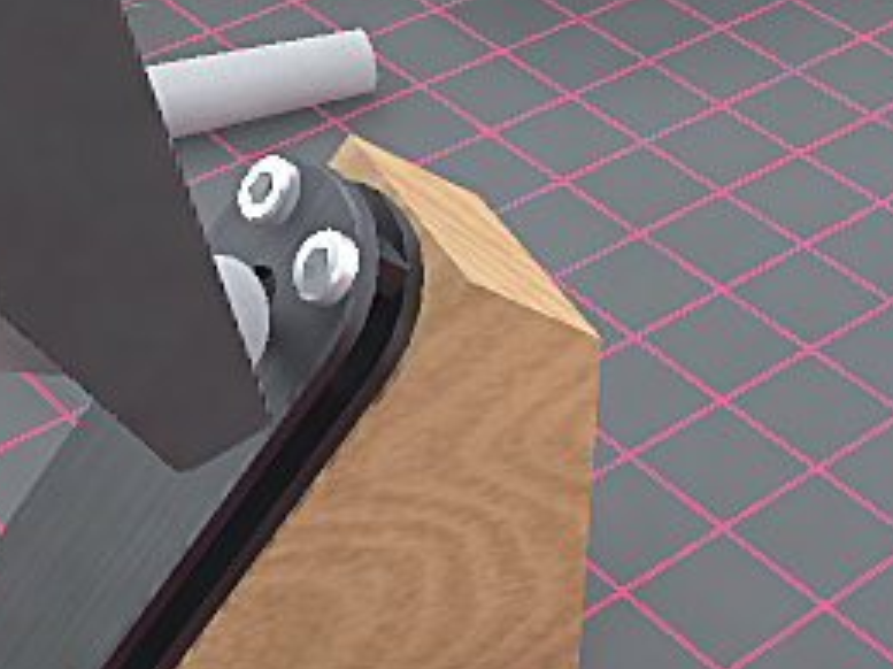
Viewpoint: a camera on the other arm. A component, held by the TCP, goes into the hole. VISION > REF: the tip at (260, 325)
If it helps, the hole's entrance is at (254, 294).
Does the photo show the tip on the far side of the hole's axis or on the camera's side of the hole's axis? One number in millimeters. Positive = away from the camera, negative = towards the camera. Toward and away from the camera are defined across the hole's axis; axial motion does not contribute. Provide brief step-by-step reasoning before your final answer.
Tip at (260, 325), hole at (254, 294)
Gap along the axis ≈ 0.7 mm
Pushed straight in, it lands at (266, 327)
Its miss has a component of 22.7 px towards the camera
Scale that way ≈ 7.0 px/mm
Offset = 22.7 / 7.0 = 3.2 mm
=> -3.2
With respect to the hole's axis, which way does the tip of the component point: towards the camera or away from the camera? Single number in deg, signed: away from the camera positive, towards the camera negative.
+14
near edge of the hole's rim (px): (272, 301)
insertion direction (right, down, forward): [0.65, 0.26, 0.71]
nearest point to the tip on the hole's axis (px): (248, 292)
